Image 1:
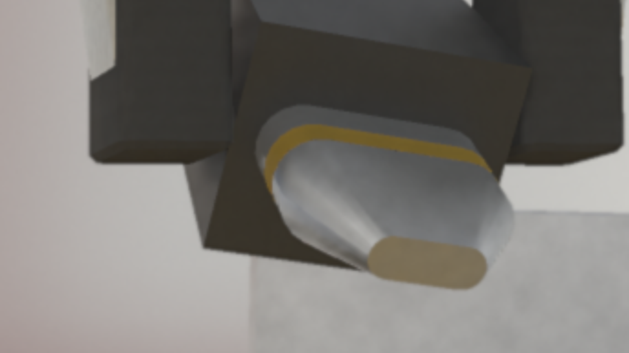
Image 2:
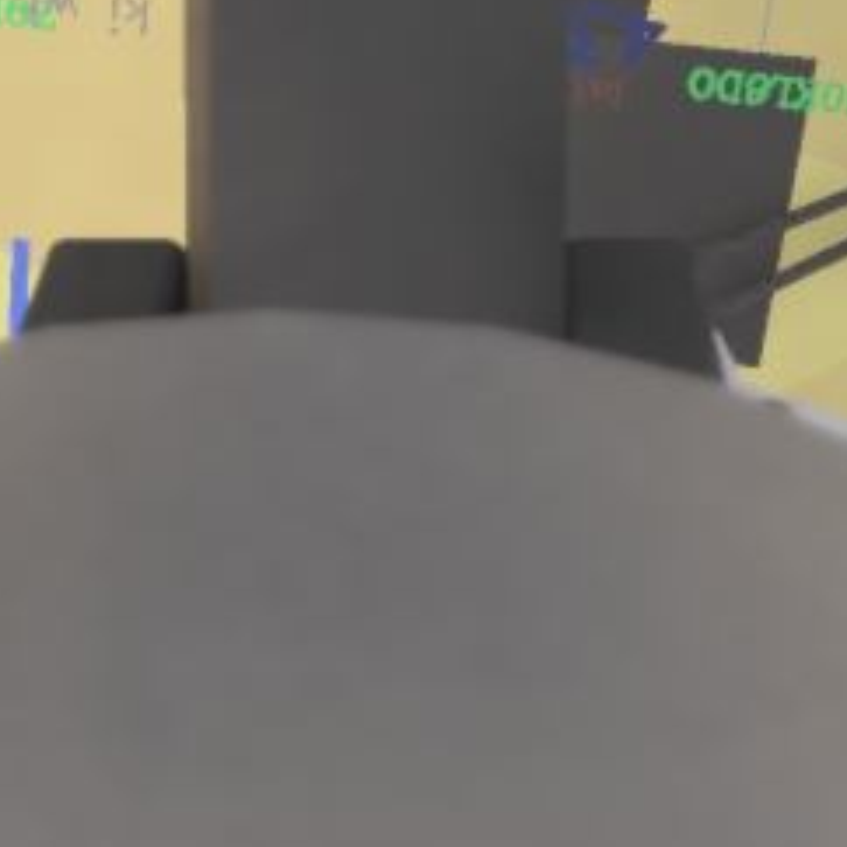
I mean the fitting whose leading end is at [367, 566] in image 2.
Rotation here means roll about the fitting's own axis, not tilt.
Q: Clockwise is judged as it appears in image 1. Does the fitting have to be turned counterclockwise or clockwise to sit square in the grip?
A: Counterclockwise
